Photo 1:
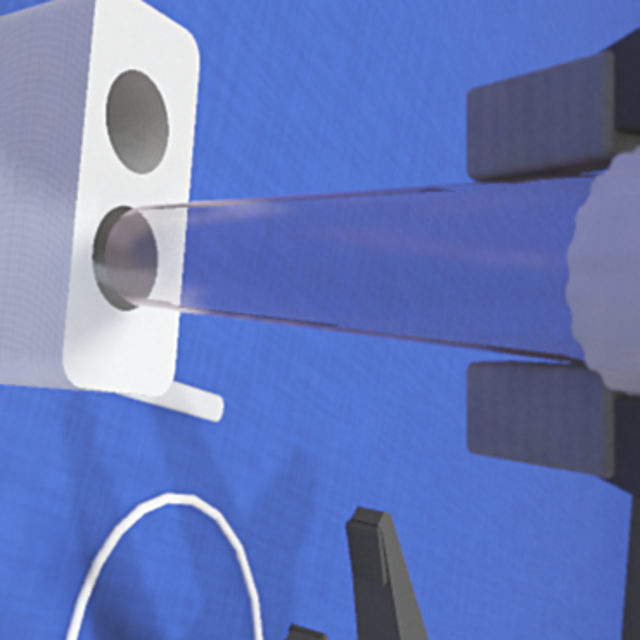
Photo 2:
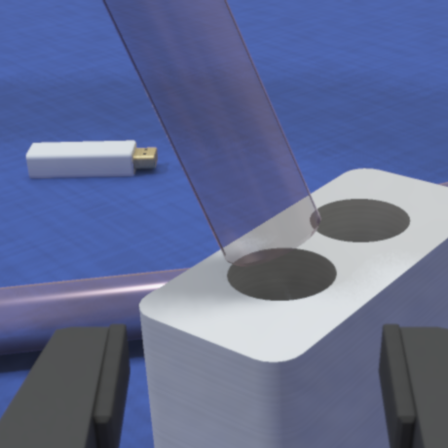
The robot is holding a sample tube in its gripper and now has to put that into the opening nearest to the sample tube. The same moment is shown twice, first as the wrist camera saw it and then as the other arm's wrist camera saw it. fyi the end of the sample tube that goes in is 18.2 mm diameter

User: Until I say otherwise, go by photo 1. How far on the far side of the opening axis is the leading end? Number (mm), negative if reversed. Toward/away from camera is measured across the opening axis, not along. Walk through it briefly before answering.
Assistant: Photo 1: leading end at (147, 256), opening at (126, 258)
Photo 2: leading end at (274, 242), opening at (281, 273)
Let g be the gap along the axis, d the offset away from photo 1's camera, and s the offset downward in photo 1
s ≈ -0.2 mm
In photo 1 it looks 3.8 mm out along the axis: 0.78 g + 0.62 d = 3.8
In photo 2 it looks -1.1 mm across the axis (right is positive): 0.91 d - 0.41 s = -1.1
Solving: g = 5.9 mm, d = -1.3 mm
Final answer: -1.3
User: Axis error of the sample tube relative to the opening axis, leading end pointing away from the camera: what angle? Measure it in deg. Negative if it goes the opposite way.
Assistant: 23
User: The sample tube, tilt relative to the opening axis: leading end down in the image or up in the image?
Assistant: Up
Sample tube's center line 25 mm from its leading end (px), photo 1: (228, 258)
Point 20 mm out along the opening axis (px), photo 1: (218, 253)
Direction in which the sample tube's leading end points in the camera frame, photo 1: [-0.44, -0.07, 0.89]
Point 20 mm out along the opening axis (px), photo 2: (279, 168)
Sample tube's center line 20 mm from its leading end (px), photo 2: (228, 139)
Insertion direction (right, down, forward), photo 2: [0.04, 0.87, 0.49]
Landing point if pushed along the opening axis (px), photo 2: (275, 271)
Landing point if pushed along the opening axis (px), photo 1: (122, 257)
